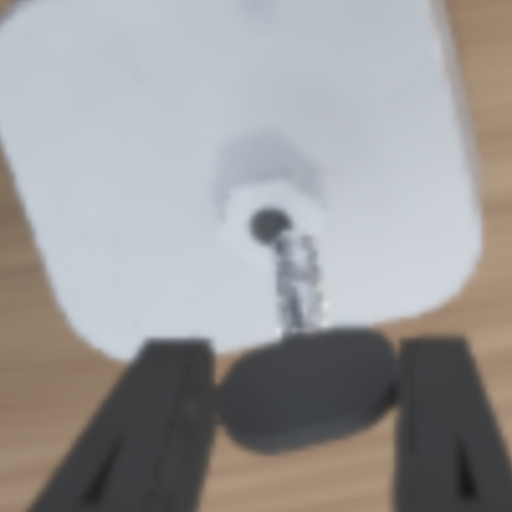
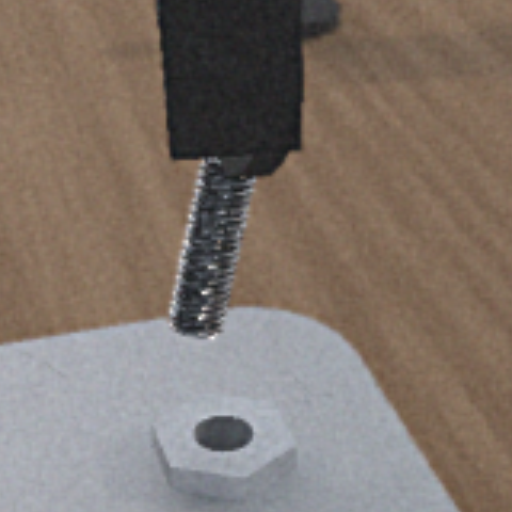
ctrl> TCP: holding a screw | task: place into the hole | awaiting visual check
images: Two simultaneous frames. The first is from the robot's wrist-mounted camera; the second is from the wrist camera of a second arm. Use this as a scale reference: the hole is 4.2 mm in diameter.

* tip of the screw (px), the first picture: (294, 245)
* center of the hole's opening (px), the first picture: (271, 227)
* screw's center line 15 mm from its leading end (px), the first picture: (307, 364)
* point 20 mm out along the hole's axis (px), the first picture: (246, 336)
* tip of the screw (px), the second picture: (194, 327)
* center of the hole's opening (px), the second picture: (223, 433)
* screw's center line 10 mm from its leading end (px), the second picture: (223, 194)
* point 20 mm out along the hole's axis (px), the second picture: (216, 181)
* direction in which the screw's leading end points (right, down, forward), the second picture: [-0.16, 0.92, 0.35]
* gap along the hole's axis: 7.0 mm
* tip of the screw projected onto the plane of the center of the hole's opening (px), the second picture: (197, 410)
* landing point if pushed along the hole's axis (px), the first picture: (301, 211)

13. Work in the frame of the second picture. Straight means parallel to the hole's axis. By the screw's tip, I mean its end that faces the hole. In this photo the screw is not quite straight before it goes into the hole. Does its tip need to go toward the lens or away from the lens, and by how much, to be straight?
Away from the lens, 9°

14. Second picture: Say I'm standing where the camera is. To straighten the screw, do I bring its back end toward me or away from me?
Toward

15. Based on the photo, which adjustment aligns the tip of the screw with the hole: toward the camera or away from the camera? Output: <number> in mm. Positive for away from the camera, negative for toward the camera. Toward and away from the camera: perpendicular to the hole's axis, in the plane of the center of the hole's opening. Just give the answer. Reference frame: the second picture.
-2.8

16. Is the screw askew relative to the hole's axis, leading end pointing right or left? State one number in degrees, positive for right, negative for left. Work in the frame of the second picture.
-13
